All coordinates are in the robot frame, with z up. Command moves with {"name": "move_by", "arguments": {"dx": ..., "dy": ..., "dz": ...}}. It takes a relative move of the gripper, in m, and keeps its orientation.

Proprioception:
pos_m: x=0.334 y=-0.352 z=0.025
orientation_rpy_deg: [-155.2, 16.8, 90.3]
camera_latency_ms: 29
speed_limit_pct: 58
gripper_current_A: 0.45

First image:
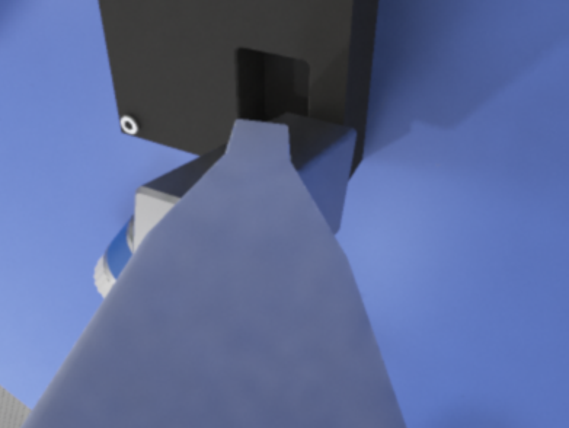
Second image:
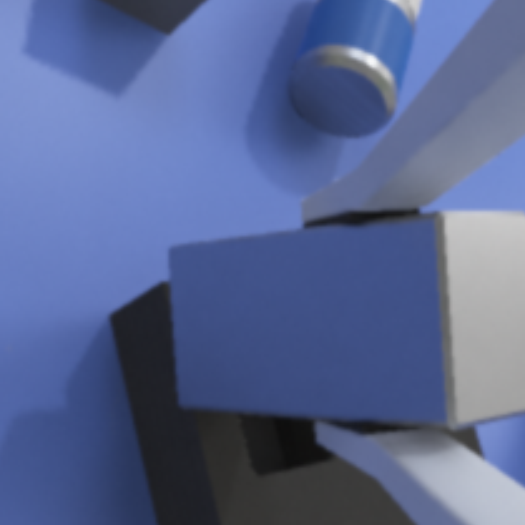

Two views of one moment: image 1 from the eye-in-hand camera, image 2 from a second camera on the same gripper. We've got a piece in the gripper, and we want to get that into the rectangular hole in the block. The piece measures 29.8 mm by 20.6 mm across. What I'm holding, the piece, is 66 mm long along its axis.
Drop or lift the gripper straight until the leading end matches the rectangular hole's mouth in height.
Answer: {"name": "move_by", "arguments": {"dx": 0.000, "dy": 0.000, "dz": -0.006}}
